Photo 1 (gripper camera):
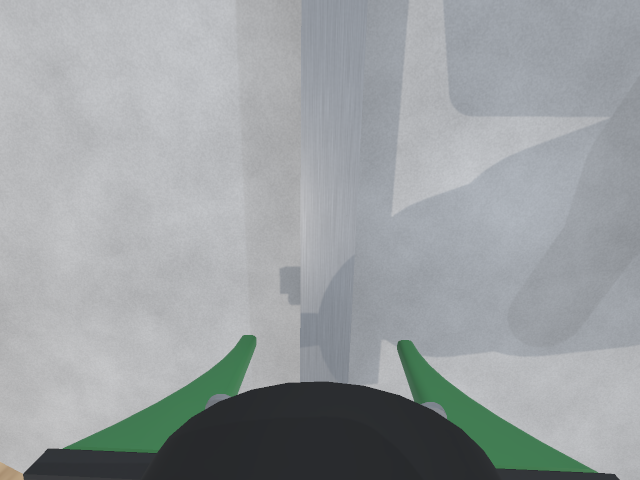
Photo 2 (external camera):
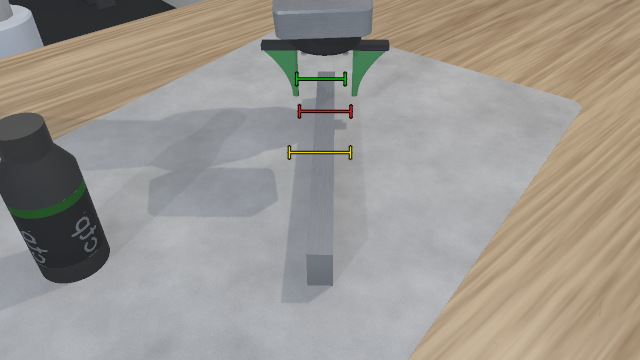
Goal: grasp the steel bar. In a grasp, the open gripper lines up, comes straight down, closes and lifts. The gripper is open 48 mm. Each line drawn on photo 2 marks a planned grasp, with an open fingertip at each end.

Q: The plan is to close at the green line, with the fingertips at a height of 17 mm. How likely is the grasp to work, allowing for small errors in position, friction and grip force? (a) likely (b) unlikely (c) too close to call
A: b

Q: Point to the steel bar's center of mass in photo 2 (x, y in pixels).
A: (323, 157)
